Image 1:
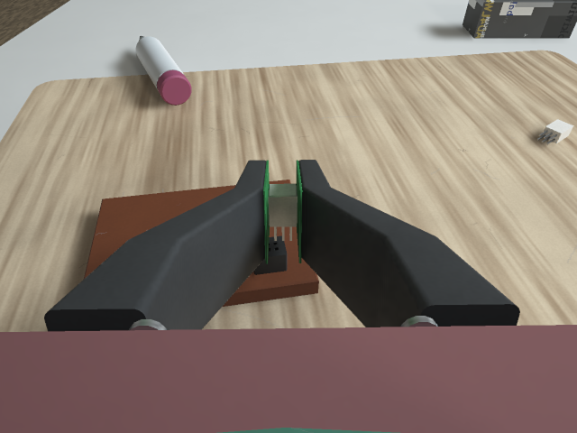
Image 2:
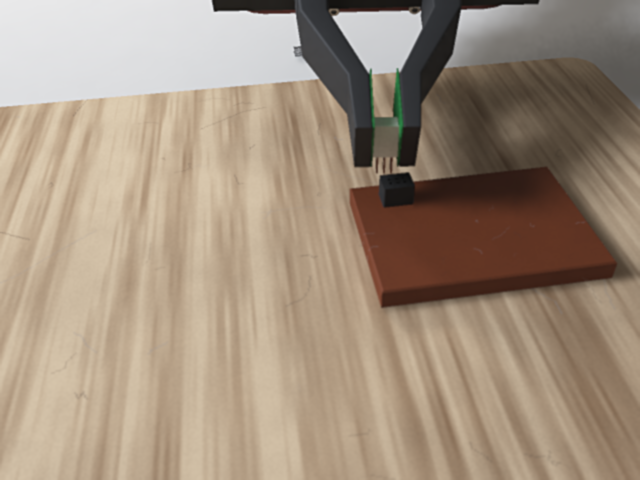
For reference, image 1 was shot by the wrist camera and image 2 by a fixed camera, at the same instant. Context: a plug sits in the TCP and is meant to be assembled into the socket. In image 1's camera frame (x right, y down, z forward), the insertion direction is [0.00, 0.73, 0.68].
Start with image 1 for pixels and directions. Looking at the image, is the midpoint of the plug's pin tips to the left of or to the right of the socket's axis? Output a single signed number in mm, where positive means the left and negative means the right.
-5
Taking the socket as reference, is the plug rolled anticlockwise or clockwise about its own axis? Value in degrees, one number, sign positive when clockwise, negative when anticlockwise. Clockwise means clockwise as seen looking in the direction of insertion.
9.0
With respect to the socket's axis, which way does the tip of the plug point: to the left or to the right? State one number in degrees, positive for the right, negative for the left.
0.1
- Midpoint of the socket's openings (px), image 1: (268, 246)
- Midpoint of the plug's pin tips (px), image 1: (283, 237)
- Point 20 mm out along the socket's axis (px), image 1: (266, 202)
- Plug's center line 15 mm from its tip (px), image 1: (282, 203)
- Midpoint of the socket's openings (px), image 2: (397, 180)
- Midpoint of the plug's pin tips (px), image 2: (383, 170)
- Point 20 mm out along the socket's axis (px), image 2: (399, 133)
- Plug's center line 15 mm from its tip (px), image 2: (385, 134)
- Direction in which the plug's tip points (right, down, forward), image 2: [0.03, 0.76, 0.65]
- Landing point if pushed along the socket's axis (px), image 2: (383, 180)
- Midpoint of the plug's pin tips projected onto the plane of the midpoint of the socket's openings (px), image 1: (283, 246)
